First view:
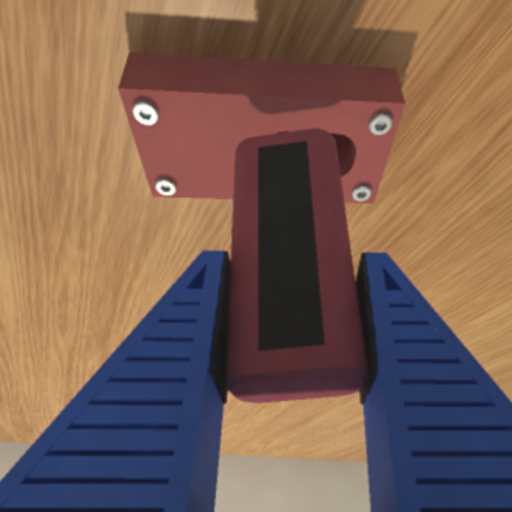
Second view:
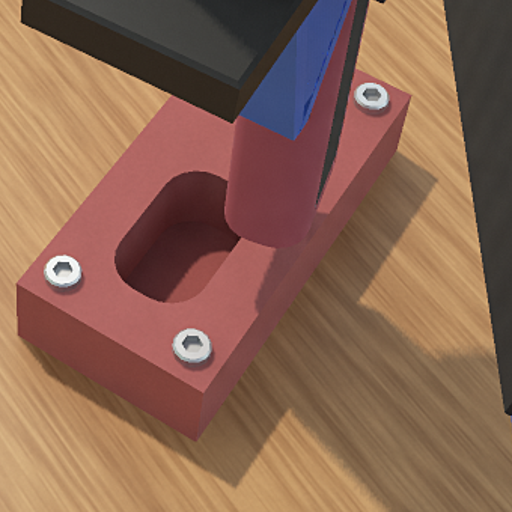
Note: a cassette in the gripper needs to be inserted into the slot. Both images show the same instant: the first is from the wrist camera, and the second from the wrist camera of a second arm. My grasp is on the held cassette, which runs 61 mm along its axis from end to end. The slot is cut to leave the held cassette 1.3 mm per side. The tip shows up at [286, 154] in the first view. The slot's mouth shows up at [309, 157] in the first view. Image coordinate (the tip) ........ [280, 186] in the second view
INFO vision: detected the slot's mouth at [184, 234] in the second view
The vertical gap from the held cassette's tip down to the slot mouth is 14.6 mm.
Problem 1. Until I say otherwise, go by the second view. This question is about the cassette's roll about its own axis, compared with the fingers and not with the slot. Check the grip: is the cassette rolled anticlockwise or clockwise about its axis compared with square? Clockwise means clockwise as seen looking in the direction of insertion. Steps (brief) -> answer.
Across its tip, its midline runs from [245, 175] to [315, 198]
Square in the fingers, that would run from [247, 171] to [313, 201]
So it's rolled about 8° anticlockwise
Answer: Anticlockwise
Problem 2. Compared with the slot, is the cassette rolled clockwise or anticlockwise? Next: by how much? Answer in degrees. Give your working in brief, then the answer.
Across its tip, its midline runs from [245, 175] to [315, 198]
Matched to the slot, that would run from [248, 169] to [312, 203]
So it's rolled about 11° anticlockwise
Answer: Anticlockwise, 11 degrees
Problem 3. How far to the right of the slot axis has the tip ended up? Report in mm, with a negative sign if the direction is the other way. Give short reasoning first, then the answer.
Tip at [280, 186], slot at [184, 234]
Gap along the axis ≈ 14.6 mm
Pushed straight in, it lands at [270, 238]
Its miss has a component of 85.9 px to the right
Scale that way ≈ 6.01 px/mm
Offset = 85.9 / 6.01 = 14.3 mm
Answer: 14.3
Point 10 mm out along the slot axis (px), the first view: [310, 180]
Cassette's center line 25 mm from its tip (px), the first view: [290, 231]
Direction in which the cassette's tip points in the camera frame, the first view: [-0.05, -0.87, 0.48]
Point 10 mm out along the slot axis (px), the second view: [188, 199]
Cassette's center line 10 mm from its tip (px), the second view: [287, 148]
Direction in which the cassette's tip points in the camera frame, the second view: [0.00, 0.64, 0.77]
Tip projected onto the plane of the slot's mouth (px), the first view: [285, 117]
